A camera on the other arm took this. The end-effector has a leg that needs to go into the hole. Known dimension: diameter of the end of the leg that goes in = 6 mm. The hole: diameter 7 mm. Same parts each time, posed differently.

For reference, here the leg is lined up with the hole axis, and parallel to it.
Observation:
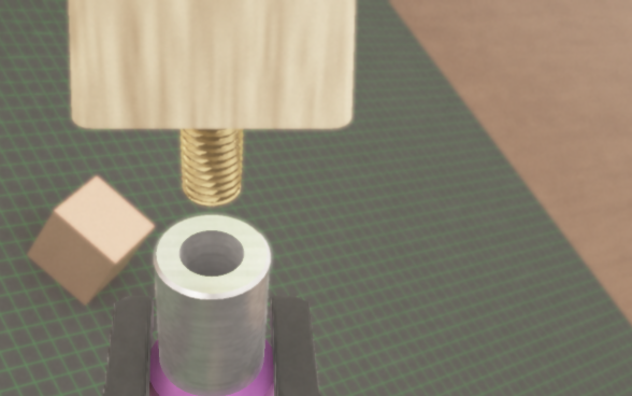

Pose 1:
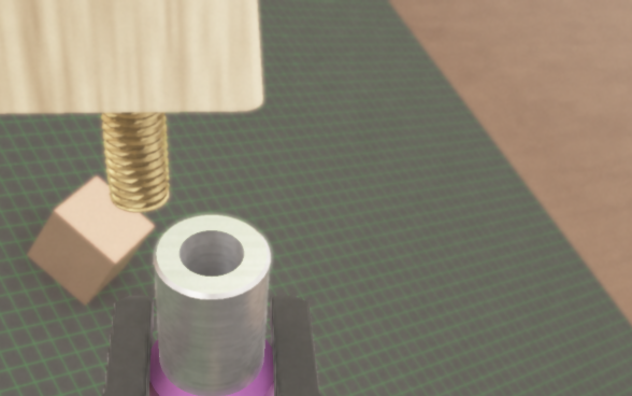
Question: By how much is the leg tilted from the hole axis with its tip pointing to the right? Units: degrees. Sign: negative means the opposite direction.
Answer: 0
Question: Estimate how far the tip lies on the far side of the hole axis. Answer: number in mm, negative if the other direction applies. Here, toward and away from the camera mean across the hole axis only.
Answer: -1.5
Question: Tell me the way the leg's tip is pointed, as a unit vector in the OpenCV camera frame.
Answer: [0.01, 0.73, 0.68]

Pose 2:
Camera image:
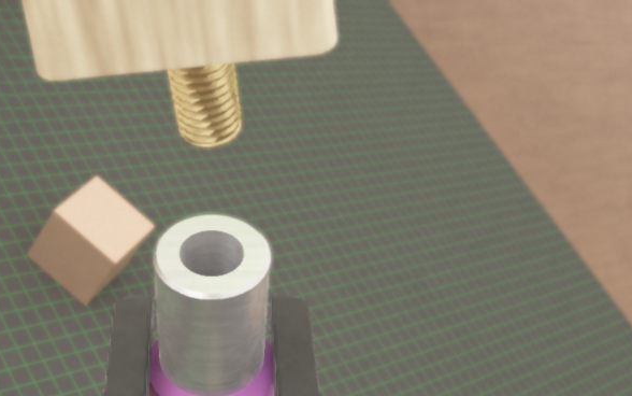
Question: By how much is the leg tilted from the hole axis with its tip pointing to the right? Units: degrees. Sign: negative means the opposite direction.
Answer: 7
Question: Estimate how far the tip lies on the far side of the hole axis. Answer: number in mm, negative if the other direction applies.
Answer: -0.2
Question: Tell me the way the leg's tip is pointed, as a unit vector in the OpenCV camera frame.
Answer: [0.12, 0.59, 0.80]

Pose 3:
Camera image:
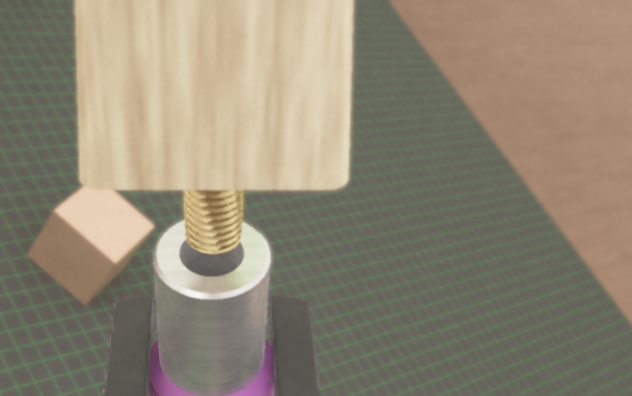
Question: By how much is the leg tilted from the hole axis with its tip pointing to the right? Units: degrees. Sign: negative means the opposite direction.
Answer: 0
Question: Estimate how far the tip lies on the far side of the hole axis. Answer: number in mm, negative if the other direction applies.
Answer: -1.3
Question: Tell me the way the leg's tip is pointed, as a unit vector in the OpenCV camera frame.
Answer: [0.00, 0.65, 0.76]

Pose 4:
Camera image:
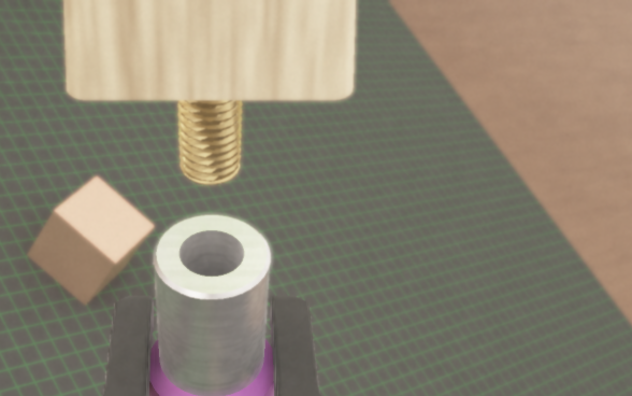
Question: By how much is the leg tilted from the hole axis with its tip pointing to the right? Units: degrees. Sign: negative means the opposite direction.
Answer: 0
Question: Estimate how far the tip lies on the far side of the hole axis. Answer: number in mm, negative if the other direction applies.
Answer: 0.1
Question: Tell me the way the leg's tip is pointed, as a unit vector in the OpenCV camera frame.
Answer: [0.00, 0.65, 0.76]

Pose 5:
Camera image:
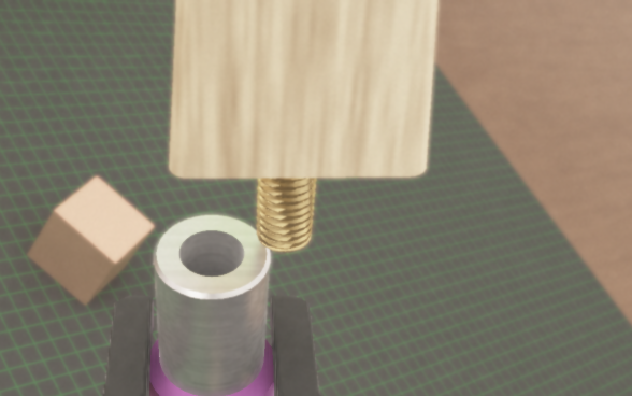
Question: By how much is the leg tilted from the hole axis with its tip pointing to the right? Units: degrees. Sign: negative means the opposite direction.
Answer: 1
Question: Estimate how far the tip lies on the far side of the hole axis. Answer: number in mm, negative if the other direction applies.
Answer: 1.7
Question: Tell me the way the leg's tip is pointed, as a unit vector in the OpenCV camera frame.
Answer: [0.01, 0.70, 0.71]

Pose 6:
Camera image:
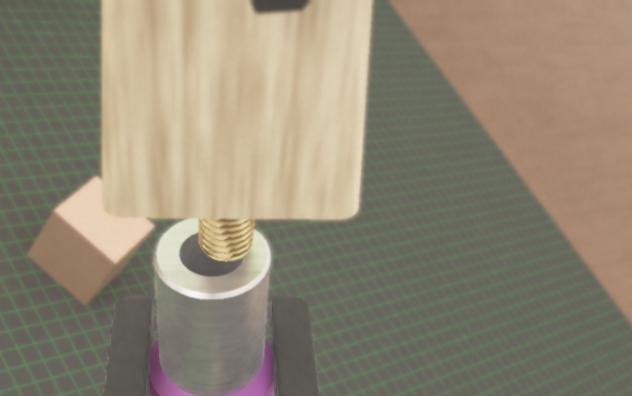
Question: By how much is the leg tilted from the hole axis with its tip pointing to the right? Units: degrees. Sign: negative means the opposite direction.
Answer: -1
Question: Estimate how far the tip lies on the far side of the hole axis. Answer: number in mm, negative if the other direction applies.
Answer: 1.3
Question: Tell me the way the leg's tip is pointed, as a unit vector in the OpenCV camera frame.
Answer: [-0.01, 0.59, 0.81]

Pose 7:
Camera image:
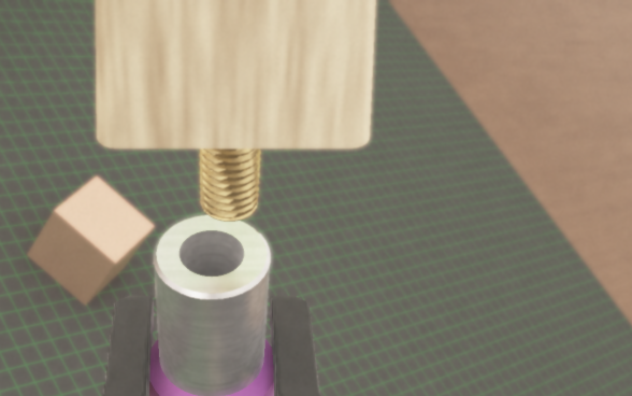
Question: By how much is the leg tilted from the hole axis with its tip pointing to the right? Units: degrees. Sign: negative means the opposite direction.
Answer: 0
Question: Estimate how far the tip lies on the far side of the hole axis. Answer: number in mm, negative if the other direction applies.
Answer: 0.3
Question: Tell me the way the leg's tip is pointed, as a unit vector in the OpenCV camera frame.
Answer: [0.00, 0.66, 0.75]
